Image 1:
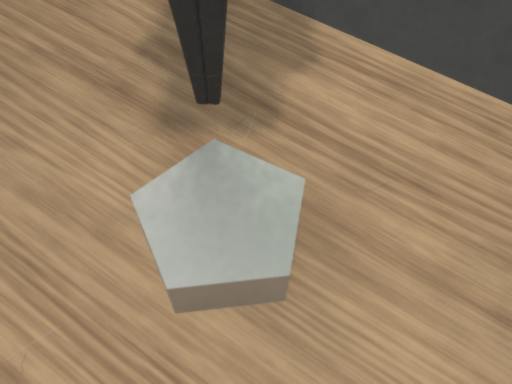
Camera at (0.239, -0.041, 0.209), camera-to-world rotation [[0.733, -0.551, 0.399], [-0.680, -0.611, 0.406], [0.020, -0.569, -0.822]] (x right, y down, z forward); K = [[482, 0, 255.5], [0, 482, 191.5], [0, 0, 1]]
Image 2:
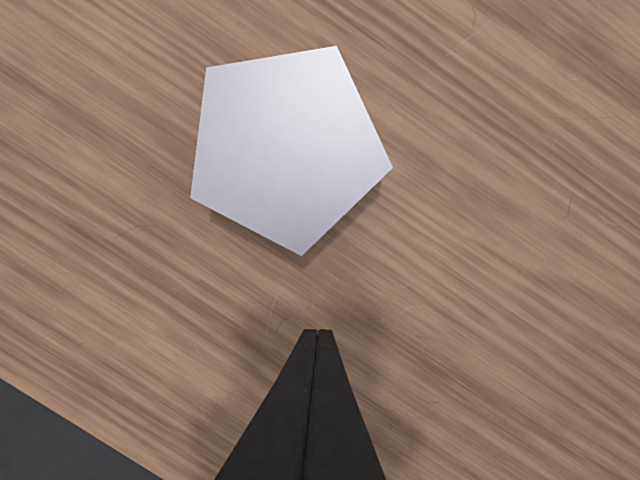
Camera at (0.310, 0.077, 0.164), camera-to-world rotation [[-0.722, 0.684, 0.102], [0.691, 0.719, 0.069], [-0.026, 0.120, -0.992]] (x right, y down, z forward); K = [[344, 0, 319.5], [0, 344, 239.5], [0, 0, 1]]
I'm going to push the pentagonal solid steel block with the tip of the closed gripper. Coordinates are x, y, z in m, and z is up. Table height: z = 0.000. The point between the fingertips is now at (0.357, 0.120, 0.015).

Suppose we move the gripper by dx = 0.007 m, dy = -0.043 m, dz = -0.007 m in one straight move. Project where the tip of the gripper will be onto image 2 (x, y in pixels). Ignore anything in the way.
(244, 279)

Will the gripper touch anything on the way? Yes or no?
No

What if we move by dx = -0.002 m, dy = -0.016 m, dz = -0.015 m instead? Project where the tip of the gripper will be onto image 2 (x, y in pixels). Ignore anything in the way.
(297, 302)

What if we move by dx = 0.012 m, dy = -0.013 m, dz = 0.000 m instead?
(279, 338)
